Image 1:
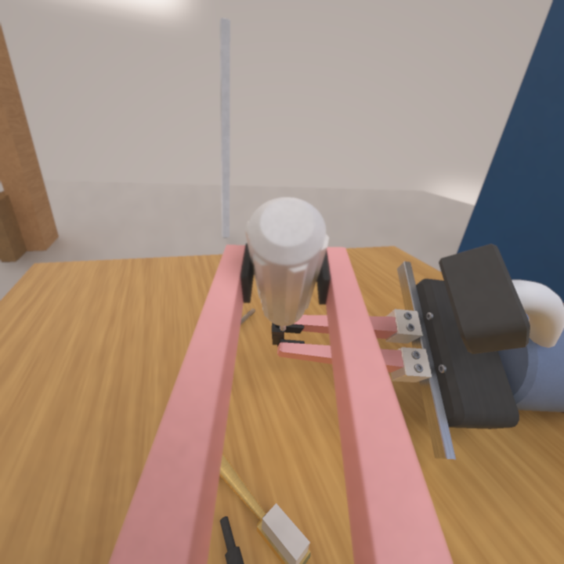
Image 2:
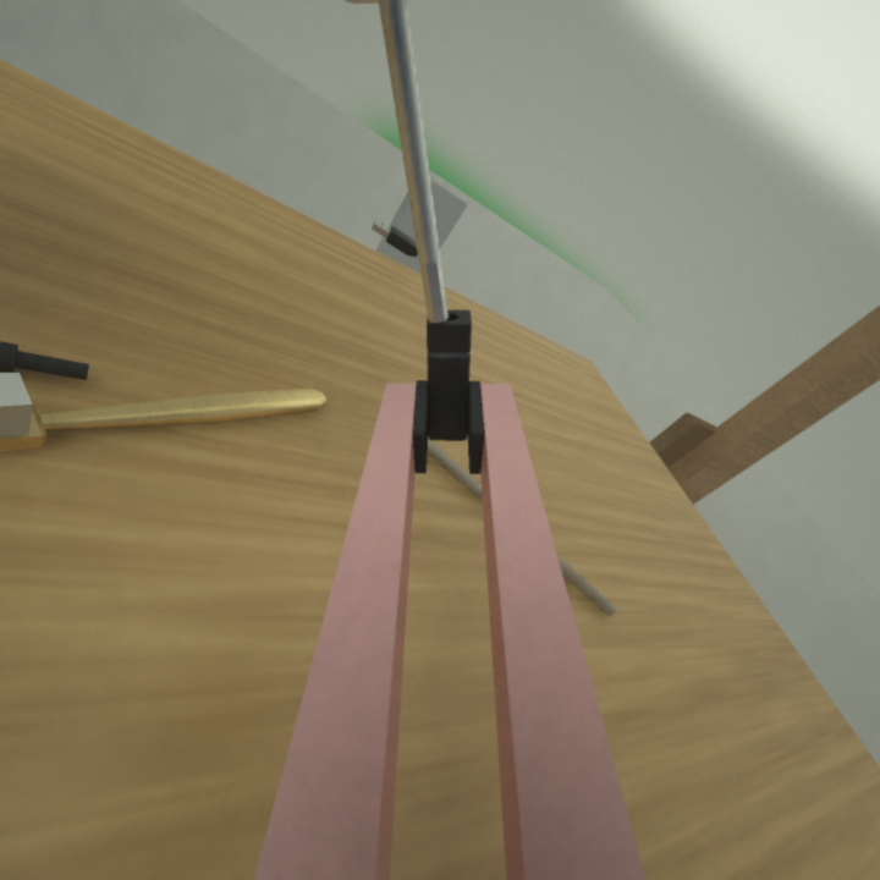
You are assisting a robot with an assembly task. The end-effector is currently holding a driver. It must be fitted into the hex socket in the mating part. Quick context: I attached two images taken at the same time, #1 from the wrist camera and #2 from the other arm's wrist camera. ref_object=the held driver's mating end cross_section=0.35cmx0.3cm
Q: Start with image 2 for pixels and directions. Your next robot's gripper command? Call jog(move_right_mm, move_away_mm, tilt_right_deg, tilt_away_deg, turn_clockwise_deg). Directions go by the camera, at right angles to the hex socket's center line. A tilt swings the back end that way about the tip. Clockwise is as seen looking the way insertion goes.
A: jog(1.9, 2.7, 8, 0, 11)
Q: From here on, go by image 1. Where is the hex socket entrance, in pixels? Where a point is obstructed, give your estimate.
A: [278, 325]
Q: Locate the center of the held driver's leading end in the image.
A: [282, 328]
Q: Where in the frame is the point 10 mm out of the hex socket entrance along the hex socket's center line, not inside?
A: [278, 318]
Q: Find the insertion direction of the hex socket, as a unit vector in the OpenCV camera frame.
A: [-0.01, 0.49, 0.87]
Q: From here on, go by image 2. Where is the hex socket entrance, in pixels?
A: [449, 316]
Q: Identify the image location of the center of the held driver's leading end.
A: [438, 320]
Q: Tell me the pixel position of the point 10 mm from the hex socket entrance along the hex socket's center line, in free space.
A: [449, 258]
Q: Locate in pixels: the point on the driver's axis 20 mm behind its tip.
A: [420, 192]
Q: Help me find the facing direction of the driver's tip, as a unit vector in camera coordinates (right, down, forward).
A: [0.14, 0.81, 0.57]
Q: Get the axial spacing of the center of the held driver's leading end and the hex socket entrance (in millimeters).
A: 0.4 mm
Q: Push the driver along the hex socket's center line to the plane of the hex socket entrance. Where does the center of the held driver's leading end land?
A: [438, 322]
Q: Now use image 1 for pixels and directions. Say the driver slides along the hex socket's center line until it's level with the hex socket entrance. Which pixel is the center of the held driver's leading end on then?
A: [282, 328]
